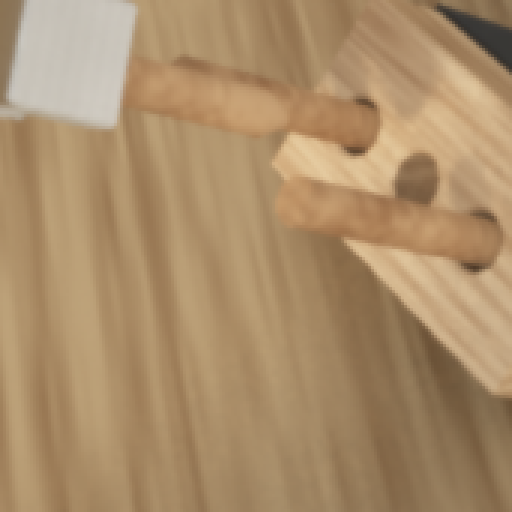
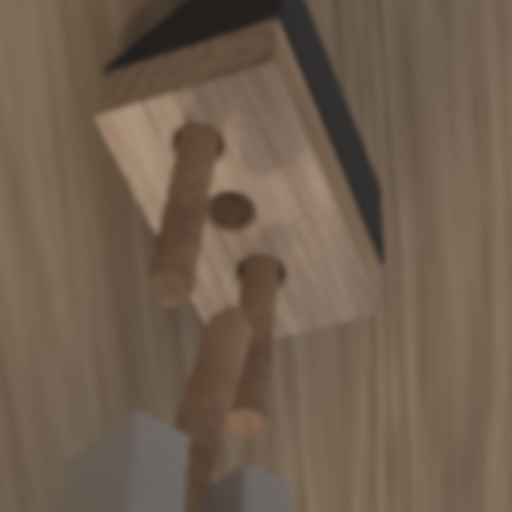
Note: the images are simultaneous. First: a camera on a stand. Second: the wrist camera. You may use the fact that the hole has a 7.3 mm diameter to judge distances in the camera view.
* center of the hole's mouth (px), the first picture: (413, 181)
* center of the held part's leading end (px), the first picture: (283, 118)
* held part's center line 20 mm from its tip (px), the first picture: (141, 83)
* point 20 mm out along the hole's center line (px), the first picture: (301, 153)
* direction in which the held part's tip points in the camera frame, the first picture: [0.78, 0.23, 0.59]
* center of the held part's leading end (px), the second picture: (233, 312)
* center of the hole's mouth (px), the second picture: (230, 212)
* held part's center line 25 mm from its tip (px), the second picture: (193, 448)
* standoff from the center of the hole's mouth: 2.43 cm
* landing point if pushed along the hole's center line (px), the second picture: (246, 200)
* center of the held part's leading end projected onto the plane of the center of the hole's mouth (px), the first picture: (420, 154)
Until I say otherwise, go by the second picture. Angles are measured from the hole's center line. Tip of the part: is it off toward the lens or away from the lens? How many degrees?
Away from the lens, 3.9°
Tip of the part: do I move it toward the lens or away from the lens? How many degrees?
Toward the lens, 3.9°
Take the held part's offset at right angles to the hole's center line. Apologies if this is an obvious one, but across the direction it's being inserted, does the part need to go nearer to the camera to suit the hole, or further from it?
further
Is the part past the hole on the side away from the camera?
No
